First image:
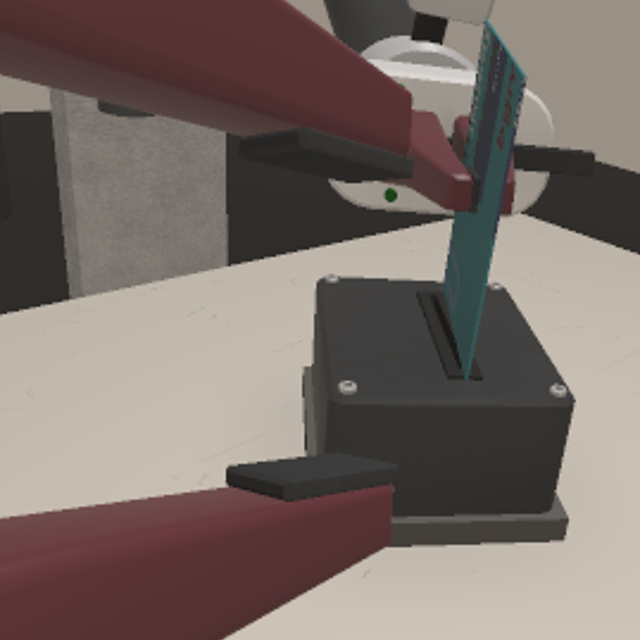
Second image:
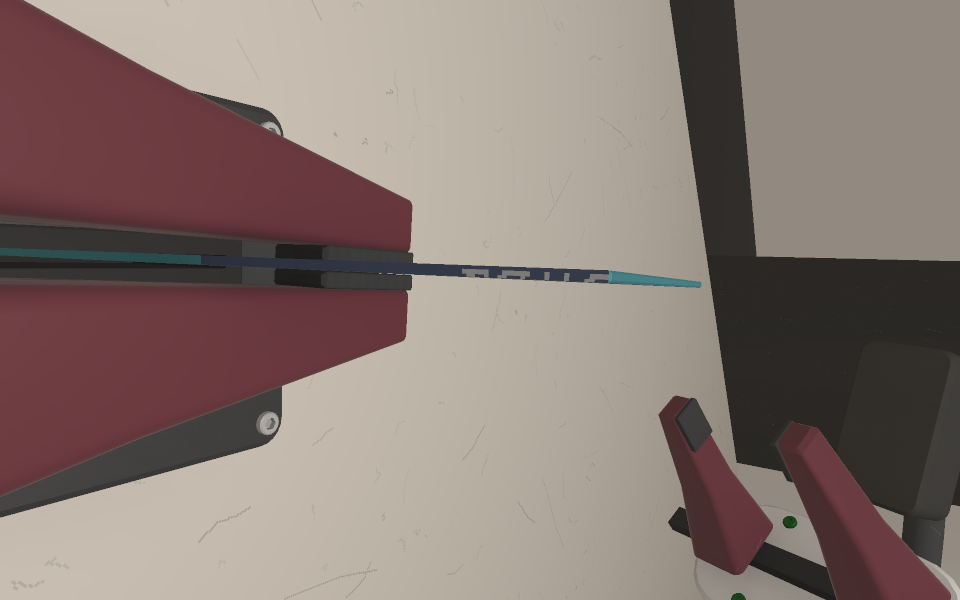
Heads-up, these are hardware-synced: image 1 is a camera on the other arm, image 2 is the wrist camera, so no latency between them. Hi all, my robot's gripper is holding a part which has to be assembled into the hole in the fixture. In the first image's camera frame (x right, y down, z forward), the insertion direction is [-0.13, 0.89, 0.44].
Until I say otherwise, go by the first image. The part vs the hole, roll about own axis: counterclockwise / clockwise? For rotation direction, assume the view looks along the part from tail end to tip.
Clockwise

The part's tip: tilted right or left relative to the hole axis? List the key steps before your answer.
Tip at (454, 329)
50 mm back along its center line: (480, 178)
If it were straight, that would be at (475, 170)
The difference has a component of 6.0 px right
At about 3.56 px/mm, that's 6.0 / 3.56 = 1.7 mm
Its tail end leans asin(1.7 / 50) = 2° that way, so its tip points left
So: Left

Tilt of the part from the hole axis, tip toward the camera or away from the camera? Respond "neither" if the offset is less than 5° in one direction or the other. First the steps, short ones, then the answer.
If it were straight, the part would be seen about 66° from end-on
It's seen about 58° from end-on
Its tail end leans 66 - 58 = 8° toward the camera, so its tip points away from the camera
So: Away

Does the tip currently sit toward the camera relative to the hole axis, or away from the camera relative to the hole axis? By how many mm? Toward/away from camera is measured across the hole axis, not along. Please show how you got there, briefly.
The first image: tip at (454, 329), hole at (446, 328)
The second image: tip at (141, 259), hole at (72, 260)
Let g be the gap along the axis, d the offset away from the first image's camera, and s the offset to the right in the first image
s ≈ 2.5 mm
In the first image it looks 0.0 mm out along the axis: 0.91 g + 0.41 d = 0.0
In the second image it looks 9.8 mm out along the axis: 0.4 g - 0.9 d + 0.16 s = 9.8
Solving: g = 3.9 mm, d = -8.7 mm
So: Toward, 8.7 mm

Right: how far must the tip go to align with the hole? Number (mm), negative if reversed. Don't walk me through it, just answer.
-2.5
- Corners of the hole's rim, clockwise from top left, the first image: (429, 295), (436, 295), (467, 368), (458, 368)
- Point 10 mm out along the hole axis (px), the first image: (450, 300)
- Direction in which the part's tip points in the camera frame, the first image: [-0.16, 0.81, 0.56]
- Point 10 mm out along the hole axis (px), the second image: (103, 262)
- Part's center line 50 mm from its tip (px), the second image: (392, 270)
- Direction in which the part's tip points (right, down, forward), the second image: [-0.90, -0.06, 0.44]
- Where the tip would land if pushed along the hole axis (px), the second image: (129, 258)
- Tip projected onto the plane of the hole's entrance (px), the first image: (452, 341)

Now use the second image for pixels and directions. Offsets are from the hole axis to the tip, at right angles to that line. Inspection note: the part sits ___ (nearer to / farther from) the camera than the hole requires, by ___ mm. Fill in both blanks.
Farther from, 9.0 mm
